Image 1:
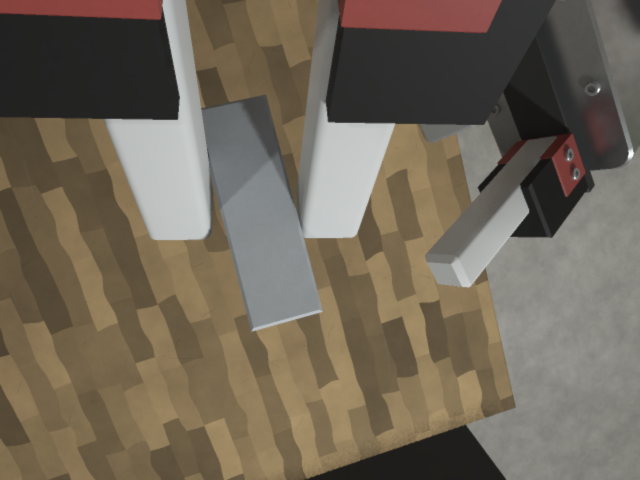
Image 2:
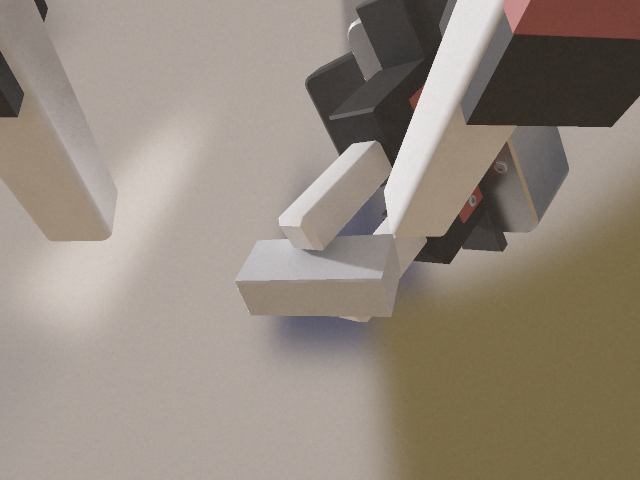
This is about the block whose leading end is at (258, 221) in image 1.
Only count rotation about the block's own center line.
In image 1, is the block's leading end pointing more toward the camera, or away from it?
away
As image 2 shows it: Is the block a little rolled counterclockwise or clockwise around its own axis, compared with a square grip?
clockwise
